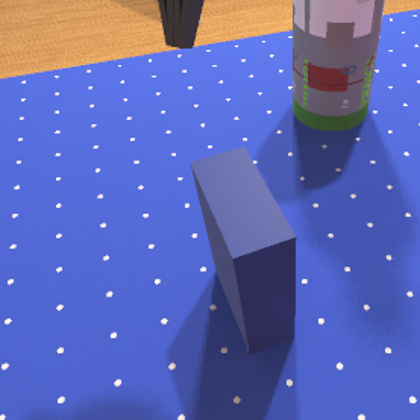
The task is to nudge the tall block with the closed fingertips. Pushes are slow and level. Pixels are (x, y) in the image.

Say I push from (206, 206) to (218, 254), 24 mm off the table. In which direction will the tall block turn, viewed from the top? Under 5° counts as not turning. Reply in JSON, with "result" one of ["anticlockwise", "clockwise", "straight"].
{"result": "anticlockwise"}
